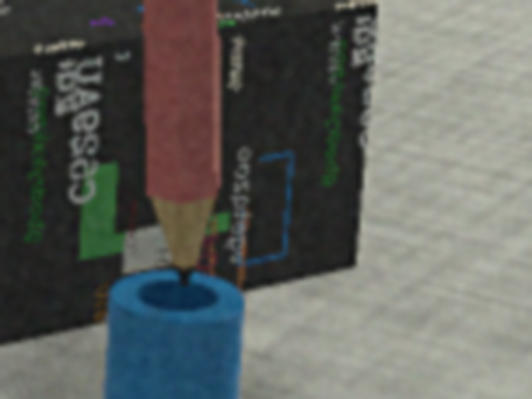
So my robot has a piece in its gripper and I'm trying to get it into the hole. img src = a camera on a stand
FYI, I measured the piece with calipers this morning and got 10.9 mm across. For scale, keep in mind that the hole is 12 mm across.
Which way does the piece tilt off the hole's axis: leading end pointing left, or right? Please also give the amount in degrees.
4 deg right
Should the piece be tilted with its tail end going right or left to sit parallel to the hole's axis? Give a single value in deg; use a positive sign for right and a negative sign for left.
4
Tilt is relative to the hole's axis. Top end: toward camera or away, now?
toward
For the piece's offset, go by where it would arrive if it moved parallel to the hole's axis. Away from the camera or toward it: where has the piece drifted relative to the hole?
Toward it
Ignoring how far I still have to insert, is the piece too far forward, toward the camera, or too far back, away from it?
It's too far forward.
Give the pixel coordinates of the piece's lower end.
[184, 286]
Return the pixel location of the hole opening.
[177, 295]
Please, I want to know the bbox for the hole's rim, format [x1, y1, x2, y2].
[135, 279, 219, 311]
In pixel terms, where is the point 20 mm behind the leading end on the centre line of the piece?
[183, 155]
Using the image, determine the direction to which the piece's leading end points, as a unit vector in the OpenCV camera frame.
[0.02, 0.93, 0.38]
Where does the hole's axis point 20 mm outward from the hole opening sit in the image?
[185, 161]
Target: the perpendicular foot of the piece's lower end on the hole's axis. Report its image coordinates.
[178, 275]
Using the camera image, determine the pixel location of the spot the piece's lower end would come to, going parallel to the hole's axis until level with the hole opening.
[183, 306]
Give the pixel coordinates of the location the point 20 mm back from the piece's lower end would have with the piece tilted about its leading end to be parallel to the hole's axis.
[193, 150]
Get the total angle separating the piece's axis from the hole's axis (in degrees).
7
